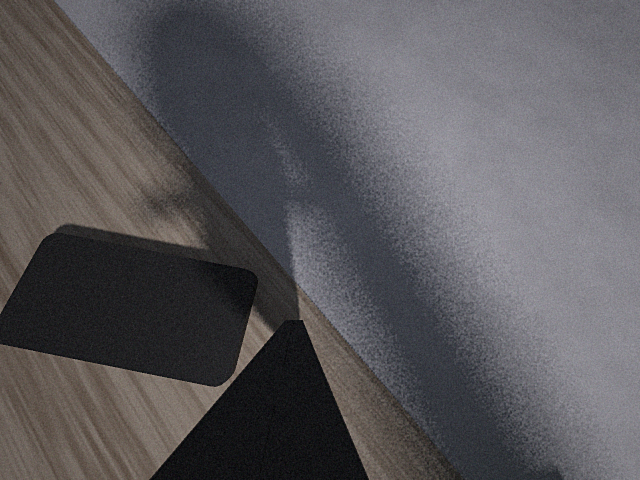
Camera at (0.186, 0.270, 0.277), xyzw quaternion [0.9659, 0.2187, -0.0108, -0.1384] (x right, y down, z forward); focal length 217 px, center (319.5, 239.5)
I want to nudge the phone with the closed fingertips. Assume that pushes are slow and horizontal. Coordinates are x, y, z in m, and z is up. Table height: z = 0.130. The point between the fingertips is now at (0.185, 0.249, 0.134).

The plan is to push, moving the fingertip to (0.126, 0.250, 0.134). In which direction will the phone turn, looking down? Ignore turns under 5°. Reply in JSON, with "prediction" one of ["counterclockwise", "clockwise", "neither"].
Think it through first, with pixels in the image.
The push goes from (294, 333) to (211, 289).
In the image, it goes mostly left.
The center of mass is at (135, 303).
The push's line passes above the center of mass.
Pushing left, above the center of mass, turns it counterclockwise.
Answer: {"prediction": "counterclockwise"}

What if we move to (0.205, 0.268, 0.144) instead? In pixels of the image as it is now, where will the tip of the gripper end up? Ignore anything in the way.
(339, 319)

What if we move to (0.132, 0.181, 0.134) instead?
(151, 411)

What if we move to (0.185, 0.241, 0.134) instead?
(288, 345)

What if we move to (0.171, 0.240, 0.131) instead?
(267, 336)
